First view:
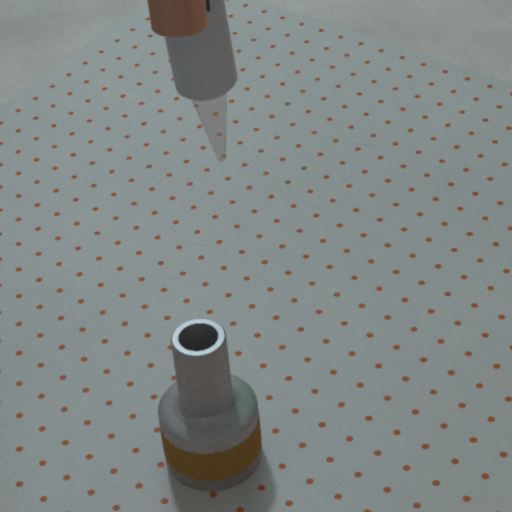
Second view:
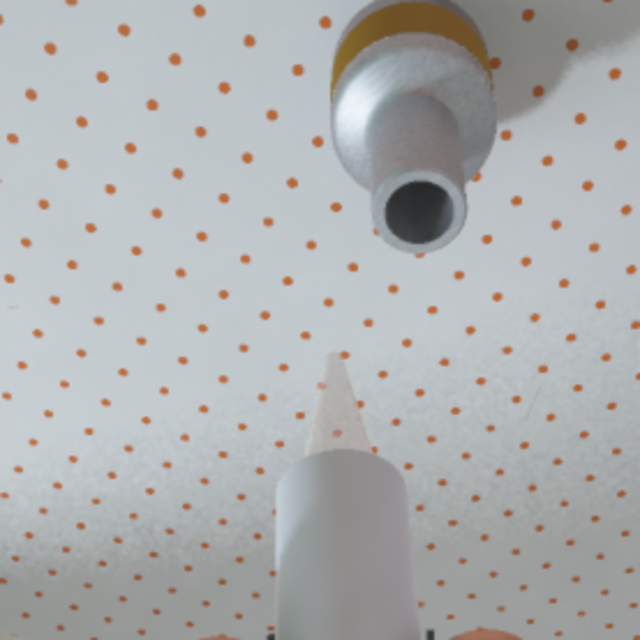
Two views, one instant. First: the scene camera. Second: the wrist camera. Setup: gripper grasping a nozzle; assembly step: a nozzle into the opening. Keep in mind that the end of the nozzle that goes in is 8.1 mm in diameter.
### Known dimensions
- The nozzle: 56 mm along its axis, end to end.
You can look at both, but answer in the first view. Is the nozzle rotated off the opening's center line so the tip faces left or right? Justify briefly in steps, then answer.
Tip at (221, 159)
30 mm back along its center line: (198, 39)
If it were straight, that would be at (209, 35)
The difference has a component of 11.4 px left
At about 5.13 px/mm, that's 11.4 / 5.13 = 2.2 mm
Its back end leans asin(2.2 / 30) = 4° that way, so its tip points right
=> Right

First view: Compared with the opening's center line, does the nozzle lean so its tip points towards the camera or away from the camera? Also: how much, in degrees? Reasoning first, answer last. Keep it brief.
Tip at (221, 159)
30 mm back along its center line: (198, 39)
If it were straight, that would be at (209, 35)
The difference has a component of 2.3 px towards the camera
At about 2.72 px/mm, that's 2.3 / 2.72 = 0.8 mm
Its back end leans asin(0.8 / 30) = 2° that way, so its tip points away from the camera
=> Away, 2 deg

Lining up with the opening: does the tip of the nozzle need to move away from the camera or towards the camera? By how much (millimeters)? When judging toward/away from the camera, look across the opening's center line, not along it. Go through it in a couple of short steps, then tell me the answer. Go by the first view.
The first view: tip at (221, 159), opening at (198, 337)
The second view: tip at (334, 357), opening at (419, 213)
Let g be the gap along the axis, d the offset away from the first view's camera, and s the offset to the right in the first view
s ≈ 9.7 mm
In the first view it looks 36.3 mm out along the axis: 0.73 g + 0.69 d - 0.01 s = 36.3
In the second view it looks -9.9 mm across the axis (right is positive): -0.99 d - 0.11 s = -9.9
Solving: g = 41.4 mm, d = 8.9 mm
=> Towards, 8.9 mm

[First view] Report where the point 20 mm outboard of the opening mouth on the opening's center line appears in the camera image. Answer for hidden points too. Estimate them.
(189, 270)

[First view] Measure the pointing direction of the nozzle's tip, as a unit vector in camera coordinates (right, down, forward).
[0.17, 0.68, 0.71]

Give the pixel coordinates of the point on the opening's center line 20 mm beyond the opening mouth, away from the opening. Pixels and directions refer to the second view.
(425, 300)

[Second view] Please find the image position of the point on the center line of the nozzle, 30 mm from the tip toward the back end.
(345, 574)

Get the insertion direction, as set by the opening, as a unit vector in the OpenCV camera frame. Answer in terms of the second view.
[-0.01, -0.76, 0.65]

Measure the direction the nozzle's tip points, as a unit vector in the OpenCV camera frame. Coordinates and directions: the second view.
[-0.05, -0.80, 0.60]

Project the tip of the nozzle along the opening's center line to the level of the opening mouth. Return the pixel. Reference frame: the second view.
(337, 158)

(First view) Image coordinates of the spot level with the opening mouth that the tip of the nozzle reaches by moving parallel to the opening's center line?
(237, 305)
